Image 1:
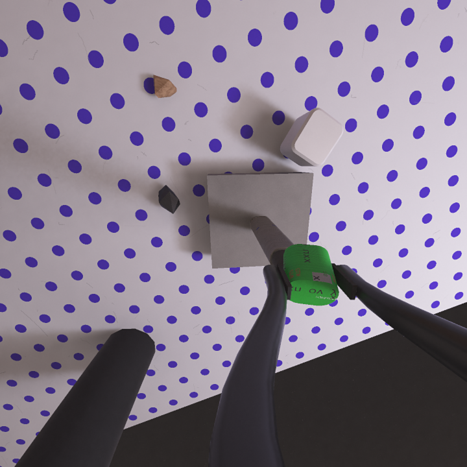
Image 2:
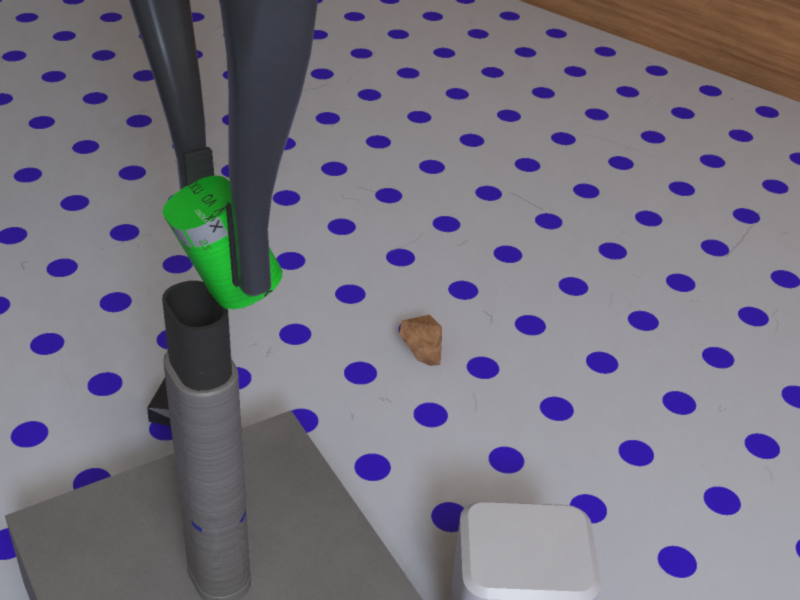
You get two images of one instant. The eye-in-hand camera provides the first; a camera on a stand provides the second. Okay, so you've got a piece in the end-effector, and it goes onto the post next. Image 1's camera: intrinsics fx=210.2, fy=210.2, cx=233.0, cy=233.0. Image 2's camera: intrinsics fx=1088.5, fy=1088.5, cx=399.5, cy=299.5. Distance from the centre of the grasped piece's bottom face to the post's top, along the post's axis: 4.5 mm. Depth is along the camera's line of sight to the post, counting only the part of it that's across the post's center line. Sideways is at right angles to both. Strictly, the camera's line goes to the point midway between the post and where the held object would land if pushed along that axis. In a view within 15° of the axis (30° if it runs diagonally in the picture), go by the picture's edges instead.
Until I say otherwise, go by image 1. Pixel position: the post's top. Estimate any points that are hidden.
(296, 273)

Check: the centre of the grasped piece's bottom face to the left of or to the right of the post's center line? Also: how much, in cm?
right, 1.02 cm

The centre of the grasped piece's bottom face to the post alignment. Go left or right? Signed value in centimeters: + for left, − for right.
1.02

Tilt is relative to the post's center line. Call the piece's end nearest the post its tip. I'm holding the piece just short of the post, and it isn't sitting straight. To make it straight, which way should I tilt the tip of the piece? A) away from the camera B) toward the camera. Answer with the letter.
A

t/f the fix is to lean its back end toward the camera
true

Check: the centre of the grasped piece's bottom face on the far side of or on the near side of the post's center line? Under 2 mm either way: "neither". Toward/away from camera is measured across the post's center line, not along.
near side

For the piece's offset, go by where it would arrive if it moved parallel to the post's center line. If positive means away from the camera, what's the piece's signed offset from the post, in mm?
-8.8 mm

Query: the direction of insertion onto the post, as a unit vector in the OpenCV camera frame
[-0.08, -0.31, 0.95]

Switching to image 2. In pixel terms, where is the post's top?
(195, 304)

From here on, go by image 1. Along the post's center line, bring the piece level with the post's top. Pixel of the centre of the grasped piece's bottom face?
(302, 253)

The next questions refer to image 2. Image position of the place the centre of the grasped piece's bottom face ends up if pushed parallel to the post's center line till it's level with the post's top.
(246, 294)

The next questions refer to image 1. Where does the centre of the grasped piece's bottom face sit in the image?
(305, 256)

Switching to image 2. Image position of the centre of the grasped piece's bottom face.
(245, 281)

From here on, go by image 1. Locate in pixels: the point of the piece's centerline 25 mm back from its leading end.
(310, 292)

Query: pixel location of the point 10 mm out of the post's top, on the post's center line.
(303, 282)

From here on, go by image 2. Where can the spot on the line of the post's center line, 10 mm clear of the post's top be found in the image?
(192, 274)

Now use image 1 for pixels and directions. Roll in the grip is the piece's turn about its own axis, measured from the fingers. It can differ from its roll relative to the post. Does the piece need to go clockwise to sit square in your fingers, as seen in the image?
Yes

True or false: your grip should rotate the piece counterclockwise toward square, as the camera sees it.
False

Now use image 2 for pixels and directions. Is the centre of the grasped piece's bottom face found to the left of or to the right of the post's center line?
right

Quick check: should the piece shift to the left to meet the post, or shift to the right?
It should shift to the left.
